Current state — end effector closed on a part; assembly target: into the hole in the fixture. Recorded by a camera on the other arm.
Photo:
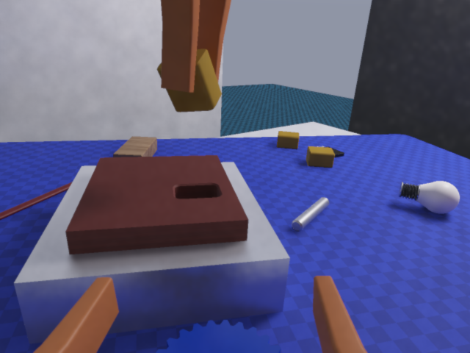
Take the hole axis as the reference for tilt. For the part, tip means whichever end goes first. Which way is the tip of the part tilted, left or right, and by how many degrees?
Right, 19 degrees
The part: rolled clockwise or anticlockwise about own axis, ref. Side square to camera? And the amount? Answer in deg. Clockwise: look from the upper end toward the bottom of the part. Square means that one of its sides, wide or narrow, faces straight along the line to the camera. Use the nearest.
clockwise, 32°
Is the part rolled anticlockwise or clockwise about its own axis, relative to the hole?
clockwise
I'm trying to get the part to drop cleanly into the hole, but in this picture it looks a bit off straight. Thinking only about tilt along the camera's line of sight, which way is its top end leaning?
Toward the camera
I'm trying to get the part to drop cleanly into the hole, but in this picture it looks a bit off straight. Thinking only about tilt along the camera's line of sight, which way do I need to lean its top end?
Away from the camera
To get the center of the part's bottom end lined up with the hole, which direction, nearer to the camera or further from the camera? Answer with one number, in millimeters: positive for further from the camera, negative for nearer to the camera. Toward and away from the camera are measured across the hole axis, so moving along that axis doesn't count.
-14.2
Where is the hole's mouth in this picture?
(197, 190)
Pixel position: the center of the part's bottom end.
(199, 102)
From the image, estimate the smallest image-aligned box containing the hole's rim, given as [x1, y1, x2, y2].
[174, 183, 221, 198]
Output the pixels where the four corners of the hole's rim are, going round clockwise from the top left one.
(174, 184), (216, 183), (221, 196), (175, 198)
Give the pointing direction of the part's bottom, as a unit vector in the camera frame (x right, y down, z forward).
[0.25, 0.69, 0.68]
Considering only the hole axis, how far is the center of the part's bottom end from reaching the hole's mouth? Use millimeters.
47.2 mm
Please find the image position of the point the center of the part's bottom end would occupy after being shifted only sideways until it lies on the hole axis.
(197, 107)
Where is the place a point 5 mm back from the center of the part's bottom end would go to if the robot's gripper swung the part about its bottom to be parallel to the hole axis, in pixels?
(199, 93)
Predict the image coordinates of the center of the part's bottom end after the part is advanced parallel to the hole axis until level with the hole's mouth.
(198, 180)
